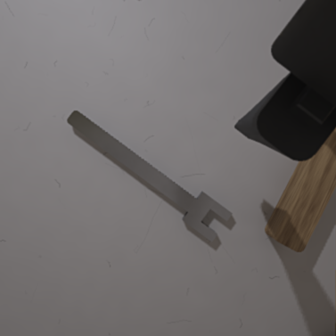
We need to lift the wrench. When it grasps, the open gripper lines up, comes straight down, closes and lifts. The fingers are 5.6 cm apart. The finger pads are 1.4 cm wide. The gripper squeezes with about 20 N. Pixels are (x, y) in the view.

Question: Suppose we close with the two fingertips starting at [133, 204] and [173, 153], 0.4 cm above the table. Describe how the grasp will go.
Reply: It's held firmly, and lifts cleanly.
